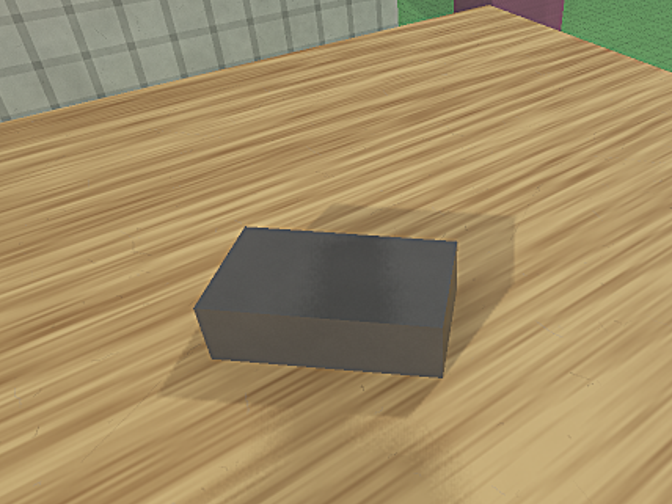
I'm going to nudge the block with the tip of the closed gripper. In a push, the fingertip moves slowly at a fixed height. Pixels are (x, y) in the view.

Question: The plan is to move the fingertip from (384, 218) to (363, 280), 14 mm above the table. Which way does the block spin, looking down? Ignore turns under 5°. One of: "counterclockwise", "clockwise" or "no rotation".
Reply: clockwise
